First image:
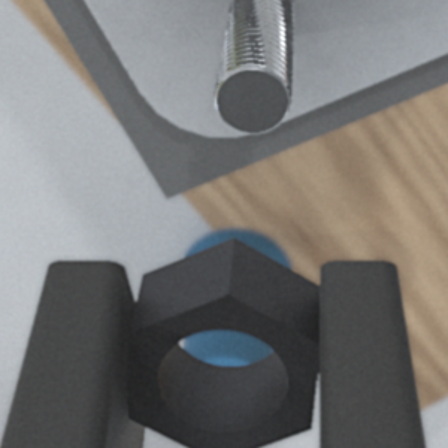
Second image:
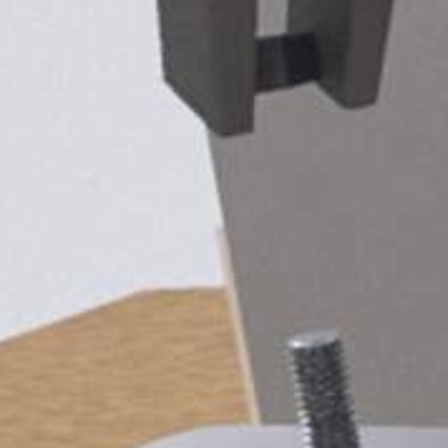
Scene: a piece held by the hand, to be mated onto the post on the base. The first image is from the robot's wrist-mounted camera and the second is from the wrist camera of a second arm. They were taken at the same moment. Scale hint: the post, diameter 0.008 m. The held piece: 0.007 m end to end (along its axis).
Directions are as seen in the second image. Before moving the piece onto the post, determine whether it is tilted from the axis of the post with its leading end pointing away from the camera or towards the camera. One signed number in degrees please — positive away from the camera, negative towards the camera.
0.1
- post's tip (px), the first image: (252, 101)
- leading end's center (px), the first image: (229, 318)
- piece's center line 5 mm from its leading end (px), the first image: (224, 364)
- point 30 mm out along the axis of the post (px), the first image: (233, 281)
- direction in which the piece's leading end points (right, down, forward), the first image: [0.00, -0.42, 0.91]
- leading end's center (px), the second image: (268, 89)
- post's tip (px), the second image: (313, 336)
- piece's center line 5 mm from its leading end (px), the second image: (262, 52)
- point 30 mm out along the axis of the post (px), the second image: (274, 122)
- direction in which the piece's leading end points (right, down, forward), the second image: [0.17, 0.97, 0.18]
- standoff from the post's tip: 34.5 mm
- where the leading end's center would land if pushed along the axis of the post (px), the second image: (313, 336)
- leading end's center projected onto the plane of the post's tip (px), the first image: (252, 102)
